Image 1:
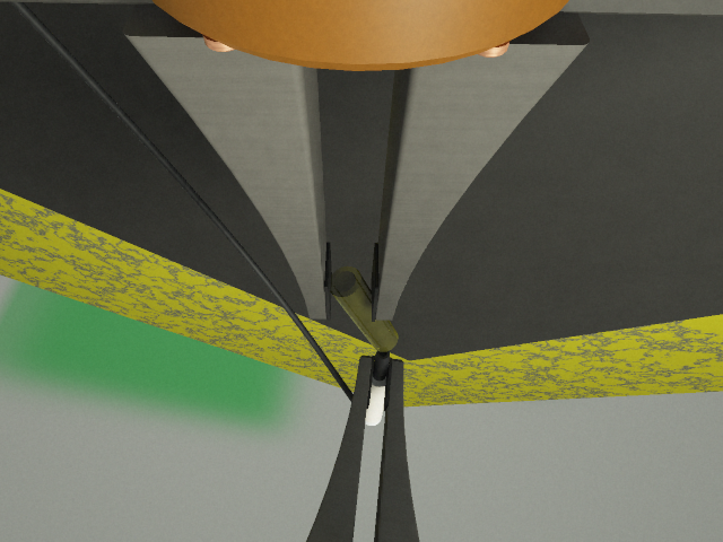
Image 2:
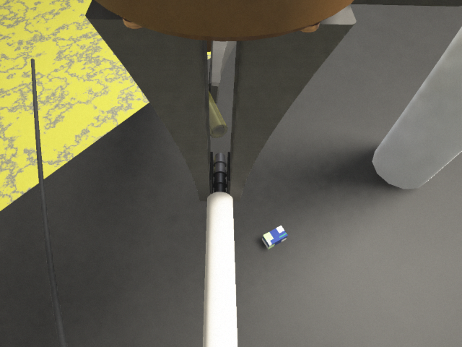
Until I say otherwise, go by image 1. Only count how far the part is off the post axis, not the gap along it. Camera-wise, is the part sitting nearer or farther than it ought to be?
nearer
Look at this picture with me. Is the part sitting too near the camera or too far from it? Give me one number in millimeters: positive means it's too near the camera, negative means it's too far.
+1.5 mm
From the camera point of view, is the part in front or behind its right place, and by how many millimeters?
In front, 1.5 mm
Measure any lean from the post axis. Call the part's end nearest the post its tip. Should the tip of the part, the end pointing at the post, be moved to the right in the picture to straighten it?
No
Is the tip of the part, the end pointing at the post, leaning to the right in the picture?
Yes
